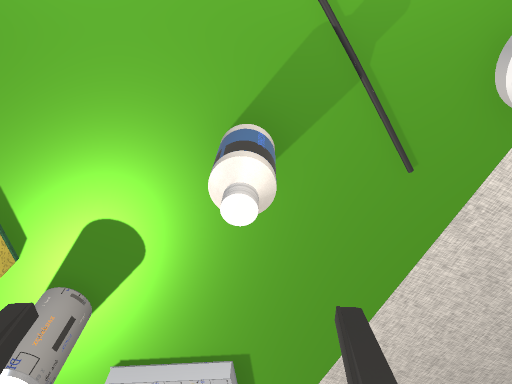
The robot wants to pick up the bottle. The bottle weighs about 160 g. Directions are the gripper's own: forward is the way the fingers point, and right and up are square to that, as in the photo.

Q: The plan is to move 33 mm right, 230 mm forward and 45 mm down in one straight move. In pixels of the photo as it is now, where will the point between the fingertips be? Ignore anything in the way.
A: [270, 164]

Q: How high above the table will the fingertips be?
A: 18 mm

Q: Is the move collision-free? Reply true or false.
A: false

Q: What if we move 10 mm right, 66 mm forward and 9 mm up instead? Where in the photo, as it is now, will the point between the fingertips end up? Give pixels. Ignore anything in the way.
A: [228, 200]

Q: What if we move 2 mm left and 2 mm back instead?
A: [175, 314]
